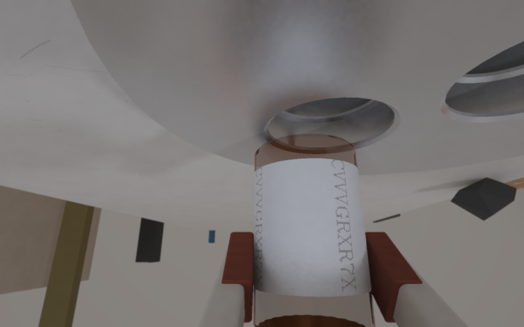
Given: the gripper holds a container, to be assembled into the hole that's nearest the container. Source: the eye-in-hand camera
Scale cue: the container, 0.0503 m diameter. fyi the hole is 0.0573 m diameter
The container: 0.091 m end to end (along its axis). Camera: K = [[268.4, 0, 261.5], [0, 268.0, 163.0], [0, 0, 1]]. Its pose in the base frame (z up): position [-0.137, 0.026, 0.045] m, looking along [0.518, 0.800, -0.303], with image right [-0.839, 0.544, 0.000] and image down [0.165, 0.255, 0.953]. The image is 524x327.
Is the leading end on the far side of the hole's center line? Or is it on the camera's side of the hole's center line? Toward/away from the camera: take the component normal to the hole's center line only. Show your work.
Leading end at (303, 152), hole at (328, 132)
Gap along the axis ≈ 5.0 mm
Pushed straight in, it lands at (303, 143)
Its miss has a component of 8.7 px away from the camera
Scale that way ≈ 0.78 px/mm
Offset = 8.7 / 0.78 = 11.2 mm
=> far side

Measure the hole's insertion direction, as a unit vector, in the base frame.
[0.00, 0.00, -1.00]

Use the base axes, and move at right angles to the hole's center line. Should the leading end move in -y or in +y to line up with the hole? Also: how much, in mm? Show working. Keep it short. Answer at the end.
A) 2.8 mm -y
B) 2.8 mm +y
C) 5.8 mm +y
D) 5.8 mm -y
Move right ≈ 12.5 mm, along [-0.93, 0.36, 0.00]
Move away from the camera ≈ -11.1 mm, along [0.36, 0.93, 0.00]
y: 12.5 × 0.36 + -11.1 × 0.93 = -5.8 mm
=> D

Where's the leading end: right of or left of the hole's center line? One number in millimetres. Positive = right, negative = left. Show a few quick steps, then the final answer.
Leading end at (303, 152), hole at (328, 132)
Gap along the axis ≈ 5.0 mm
Pushed straight in, it lands at (303, 143)
Its miss has a component of 25.8 px left
Scale that way ≈ 2.06 px/mm
Offset = 25.8 / 2.06 = 12.5 mm
=> -12.5

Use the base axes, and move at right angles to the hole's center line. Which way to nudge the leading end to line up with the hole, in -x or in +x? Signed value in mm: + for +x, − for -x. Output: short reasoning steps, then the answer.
Move right ≈ 12.5 mm, along [-0.93, 0.36, 0.00]
Move away from the camera ≈ -11.1 mm, along [0.36, 0.93, 0.00]
x: 12.5 × -0.93 + -11.1 × 0.36 = -15.6 mm
=> -15.6

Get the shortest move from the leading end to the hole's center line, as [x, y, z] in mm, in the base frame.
[-15.6, -5.9, 0.0]
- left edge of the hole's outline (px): (268, 137)
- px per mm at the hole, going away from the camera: 0.9
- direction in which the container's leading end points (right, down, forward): [0.00, -0.95, 0.30]
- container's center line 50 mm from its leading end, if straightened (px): (308, 254)
